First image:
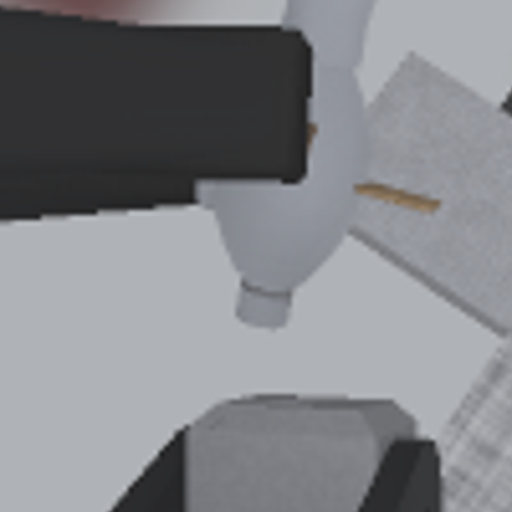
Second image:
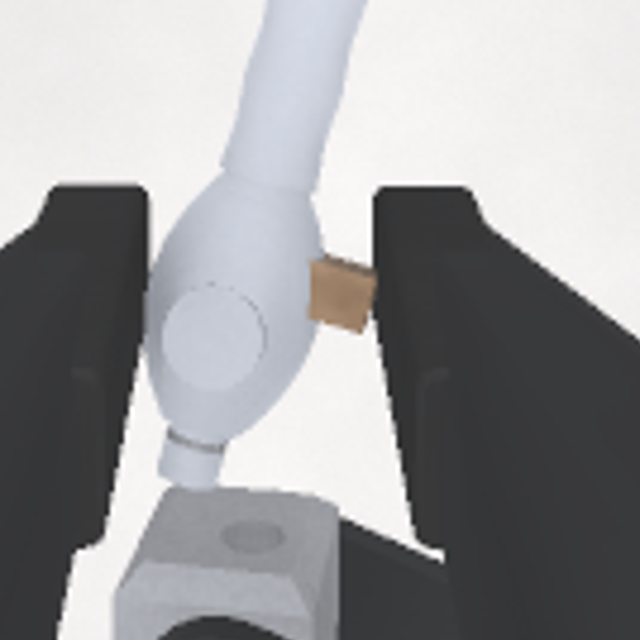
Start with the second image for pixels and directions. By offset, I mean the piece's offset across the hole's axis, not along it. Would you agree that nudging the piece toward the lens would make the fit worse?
Yes
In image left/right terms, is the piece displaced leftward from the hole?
Yes
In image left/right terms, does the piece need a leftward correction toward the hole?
No
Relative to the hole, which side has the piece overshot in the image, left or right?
Left
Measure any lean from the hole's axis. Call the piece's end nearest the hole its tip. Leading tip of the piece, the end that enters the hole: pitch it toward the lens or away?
Away
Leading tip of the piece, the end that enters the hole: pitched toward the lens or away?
Toward the lens
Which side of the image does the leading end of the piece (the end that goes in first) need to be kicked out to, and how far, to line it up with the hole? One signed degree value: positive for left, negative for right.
-15°
